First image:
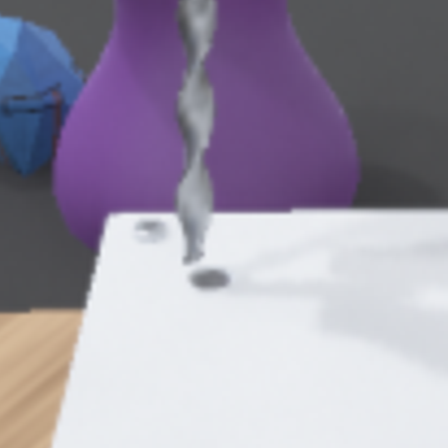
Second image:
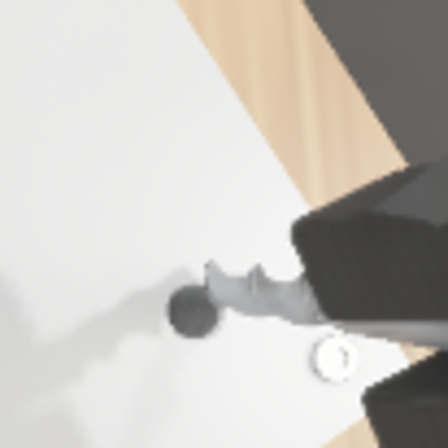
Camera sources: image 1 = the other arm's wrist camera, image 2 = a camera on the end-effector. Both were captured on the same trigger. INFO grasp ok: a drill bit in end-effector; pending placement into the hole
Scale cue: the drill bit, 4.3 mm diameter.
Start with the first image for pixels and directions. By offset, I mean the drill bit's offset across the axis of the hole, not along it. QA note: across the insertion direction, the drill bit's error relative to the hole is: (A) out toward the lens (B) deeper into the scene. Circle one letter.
A
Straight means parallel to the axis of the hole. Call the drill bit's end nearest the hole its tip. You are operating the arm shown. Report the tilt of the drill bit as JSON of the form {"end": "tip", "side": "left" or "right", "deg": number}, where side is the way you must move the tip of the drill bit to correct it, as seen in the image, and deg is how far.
{"end": "tip", "side": "right", "deg": 3}
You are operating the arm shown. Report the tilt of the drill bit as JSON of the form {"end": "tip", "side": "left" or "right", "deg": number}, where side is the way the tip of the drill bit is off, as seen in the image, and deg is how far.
{"end": "tip", "side": "left", "deg": 3}
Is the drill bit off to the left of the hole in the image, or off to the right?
It's off to the left.
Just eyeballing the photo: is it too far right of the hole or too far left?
It's too far left.
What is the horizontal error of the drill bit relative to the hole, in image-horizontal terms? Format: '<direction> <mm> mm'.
left 1.9 mm
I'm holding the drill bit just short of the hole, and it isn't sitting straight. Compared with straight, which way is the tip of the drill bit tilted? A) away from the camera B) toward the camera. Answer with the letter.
B
